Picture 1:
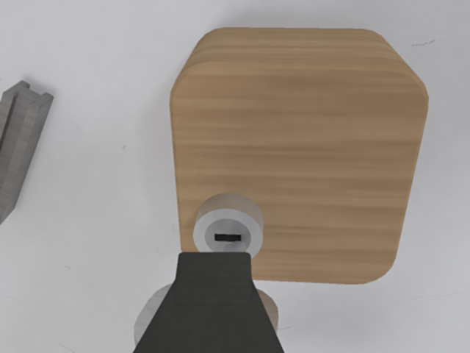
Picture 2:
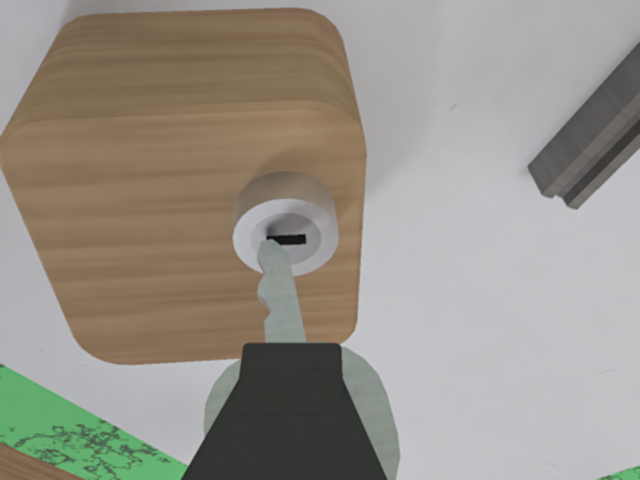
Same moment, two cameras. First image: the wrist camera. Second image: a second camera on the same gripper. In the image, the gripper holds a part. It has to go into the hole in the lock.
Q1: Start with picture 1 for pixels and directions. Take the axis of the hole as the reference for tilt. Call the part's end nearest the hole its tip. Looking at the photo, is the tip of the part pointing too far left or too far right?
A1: It's pointing too far right.

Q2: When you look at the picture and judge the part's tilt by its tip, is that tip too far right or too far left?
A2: The tip is too far right.

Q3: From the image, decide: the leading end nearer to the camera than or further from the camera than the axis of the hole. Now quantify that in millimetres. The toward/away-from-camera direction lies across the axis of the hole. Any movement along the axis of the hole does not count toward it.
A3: 1 mm further

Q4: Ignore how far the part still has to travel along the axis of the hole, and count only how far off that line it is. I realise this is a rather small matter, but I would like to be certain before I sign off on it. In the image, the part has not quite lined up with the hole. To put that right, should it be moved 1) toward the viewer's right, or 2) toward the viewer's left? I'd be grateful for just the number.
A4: 2

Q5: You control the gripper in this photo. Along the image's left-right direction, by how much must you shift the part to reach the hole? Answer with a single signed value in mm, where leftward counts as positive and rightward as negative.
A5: +3 mm

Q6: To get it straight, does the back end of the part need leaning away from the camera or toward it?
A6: Away from the camera

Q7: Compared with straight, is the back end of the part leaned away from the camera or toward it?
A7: Toward the camera

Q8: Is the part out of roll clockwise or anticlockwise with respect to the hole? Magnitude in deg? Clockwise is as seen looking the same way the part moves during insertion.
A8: 0°

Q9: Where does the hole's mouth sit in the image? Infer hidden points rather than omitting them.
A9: (227, 237)

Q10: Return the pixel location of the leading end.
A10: (239, 244)

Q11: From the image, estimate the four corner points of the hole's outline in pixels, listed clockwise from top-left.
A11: (214, 233), (241, 234), (241, 242), (214, 241)

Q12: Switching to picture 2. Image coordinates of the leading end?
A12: (267, 243)

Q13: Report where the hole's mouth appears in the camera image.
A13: (286, 240)

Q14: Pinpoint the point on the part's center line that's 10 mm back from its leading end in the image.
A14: (275, 291)

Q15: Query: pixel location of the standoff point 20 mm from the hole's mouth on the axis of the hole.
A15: (290, 327)

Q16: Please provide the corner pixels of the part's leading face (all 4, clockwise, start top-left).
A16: (261, 240), (272, 239), (272, 245), (261, 247)

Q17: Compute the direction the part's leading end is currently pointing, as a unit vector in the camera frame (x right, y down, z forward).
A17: [-0.19, -0.79, 0.58]

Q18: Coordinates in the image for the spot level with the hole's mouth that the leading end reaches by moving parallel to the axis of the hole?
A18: (266, 237)

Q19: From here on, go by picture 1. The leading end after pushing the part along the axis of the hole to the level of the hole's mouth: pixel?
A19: (240, 240)
